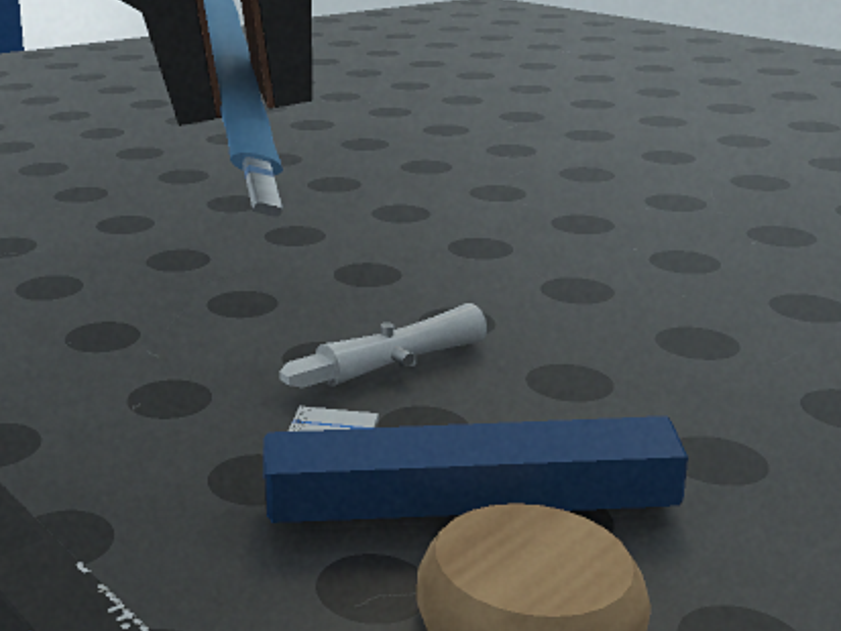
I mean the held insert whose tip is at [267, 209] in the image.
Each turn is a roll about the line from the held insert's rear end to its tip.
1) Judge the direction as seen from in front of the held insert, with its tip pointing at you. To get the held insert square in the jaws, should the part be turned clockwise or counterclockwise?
Counterclockwise
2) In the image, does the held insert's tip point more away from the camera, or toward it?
Toward
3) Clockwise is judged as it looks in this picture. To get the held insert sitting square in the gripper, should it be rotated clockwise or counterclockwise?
Counterclockwise
